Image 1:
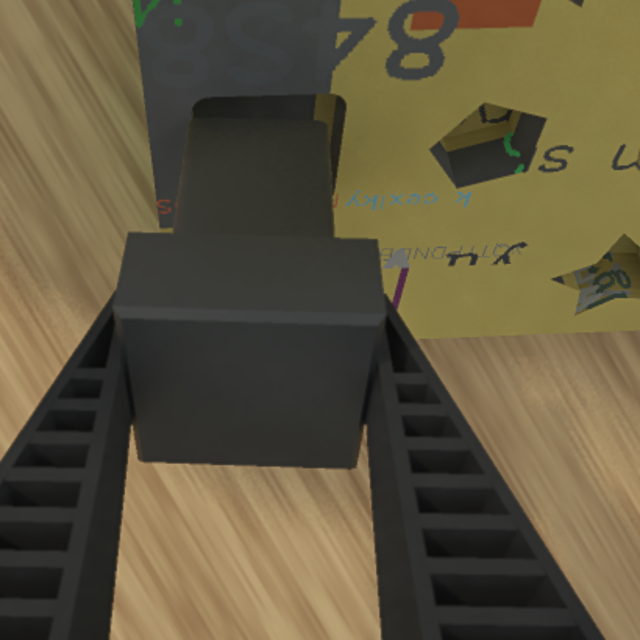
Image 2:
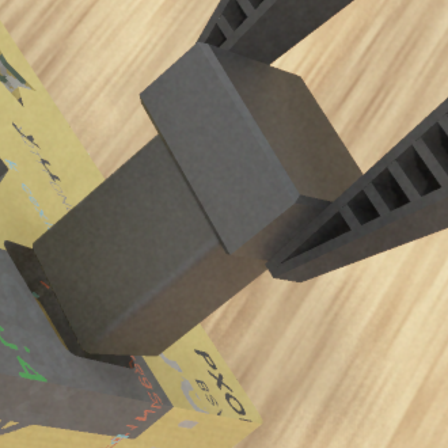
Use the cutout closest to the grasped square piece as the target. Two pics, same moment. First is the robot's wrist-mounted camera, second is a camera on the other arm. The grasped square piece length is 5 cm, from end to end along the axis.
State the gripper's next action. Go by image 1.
Swing the grasped square piece's rear end 4 degrees right and 9 degrees to the far side, pivoting on its tip. Move the grasped square piece 2 mm right and 1 mm to the near side. Then push it straight in.
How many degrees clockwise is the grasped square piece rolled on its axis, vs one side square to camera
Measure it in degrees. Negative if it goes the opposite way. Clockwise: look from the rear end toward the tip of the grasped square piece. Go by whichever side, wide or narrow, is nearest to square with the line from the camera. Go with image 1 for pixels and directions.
-1
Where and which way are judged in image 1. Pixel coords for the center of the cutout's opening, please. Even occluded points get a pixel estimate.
(267, 154)
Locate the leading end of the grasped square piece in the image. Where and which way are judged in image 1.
(257, 175)
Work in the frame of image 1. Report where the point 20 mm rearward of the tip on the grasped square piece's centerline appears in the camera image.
(254, 252)
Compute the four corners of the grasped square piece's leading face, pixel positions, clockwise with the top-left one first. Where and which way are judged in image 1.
(190, 118), (326, 121), (316, 227), (196, 224)
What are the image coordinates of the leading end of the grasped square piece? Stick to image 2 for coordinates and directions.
(94, 301)
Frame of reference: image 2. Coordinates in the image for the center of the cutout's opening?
(70, 304)
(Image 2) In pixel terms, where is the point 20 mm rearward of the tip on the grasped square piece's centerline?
(173, 235)
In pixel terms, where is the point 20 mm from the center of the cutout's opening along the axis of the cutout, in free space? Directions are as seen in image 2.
(152, 233)
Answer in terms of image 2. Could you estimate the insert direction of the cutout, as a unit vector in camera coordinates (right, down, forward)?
[-0.72, 0.65, 0.23]
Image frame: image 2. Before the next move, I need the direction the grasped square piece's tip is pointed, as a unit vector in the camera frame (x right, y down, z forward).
[-0.68, 0.62, 0.39]
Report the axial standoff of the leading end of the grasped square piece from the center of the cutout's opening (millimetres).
4
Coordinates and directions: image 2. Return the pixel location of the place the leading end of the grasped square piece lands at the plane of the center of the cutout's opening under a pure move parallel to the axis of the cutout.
(78, 314)
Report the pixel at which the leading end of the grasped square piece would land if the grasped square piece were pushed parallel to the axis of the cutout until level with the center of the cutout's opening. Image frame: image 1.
(255, 160)
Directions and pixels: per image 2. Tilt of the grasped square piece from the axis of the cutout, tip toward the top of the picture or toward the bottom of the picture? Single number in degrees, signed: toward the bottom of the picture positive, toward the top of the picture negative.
-1
